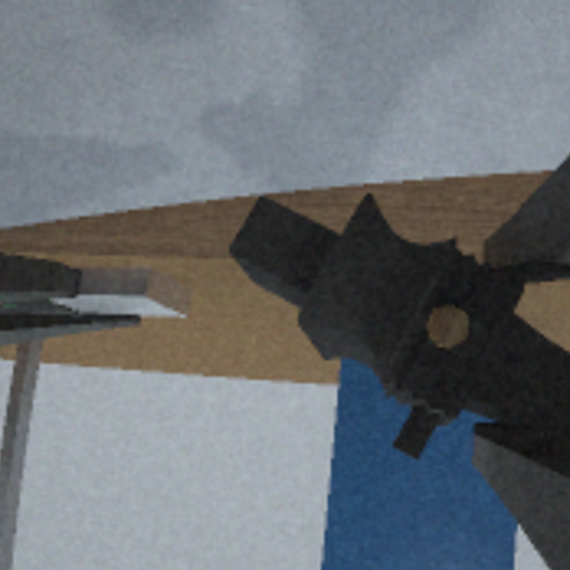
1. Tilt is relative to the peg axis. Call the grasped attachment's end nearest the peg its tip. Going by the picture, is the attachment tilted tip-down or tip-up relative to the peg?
tip-up
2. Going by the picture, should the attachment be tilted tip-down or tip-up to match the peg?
tip-down
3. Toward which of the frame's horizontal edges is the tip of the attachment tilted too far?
Toward the top edge
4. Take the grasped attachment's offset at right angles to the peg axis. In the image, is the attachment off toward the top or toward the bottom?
Top
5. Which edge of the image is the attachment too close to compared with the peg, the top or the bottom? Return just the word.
top
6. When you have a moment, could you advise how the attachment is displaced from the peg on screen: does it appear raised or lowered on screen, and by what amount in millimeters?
Raised, 11 mm
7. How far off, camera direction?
18 mm too close to the camera.
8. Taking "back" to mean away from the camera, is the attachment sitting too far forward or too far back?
too far forward
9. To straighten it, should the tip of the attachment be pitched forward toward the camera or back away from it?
The tip should be pitched back away from the camera.
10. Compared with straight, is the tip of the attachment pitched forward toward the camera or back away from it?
The tip is pitched forward toward the camera.
